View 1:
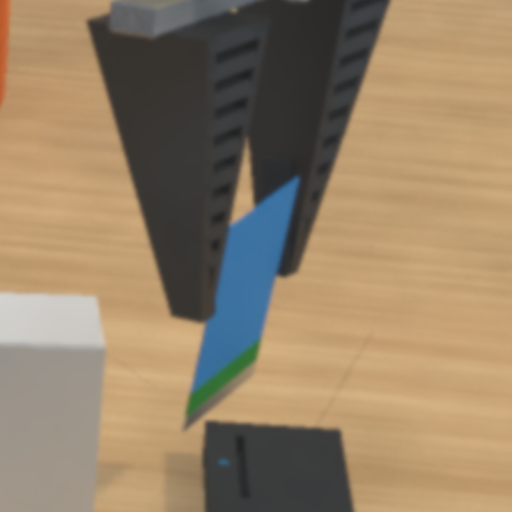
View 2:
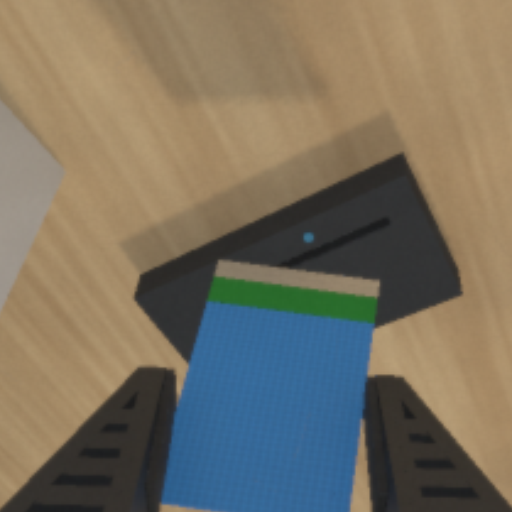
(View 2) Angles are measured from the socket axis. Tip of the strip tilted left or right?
Right
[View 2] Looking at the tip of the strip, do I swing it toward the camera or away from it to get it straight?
Away
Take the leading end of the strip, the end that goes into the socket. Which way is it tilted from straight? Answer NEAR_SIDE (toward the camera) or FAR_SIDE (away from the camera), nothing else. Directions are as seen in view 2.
NEAR_SIDE
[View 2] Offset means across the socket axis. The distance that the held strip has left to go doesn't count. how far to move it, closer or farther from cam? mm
farther, 5.3 mm
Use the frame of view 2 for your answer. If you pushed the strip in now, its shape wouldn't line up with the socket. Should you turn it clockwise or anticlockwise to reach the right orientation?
Turn it anticlockwise.
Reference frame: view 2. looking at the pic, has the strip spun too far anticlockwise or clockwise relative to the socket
clockwise
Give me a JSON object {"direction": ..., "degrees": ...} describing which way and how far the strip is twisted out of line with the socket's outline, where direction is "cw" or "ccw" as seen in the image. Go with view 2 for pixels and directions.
{"direction": "cw", "degrees": 31}
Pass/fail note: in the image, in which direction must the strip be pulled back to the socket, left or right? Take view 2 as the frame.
Right
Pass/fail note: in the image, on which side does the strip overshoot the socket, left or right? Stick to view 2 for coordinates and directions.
Left
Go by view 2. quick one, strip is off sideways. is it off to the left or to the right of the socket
to the left
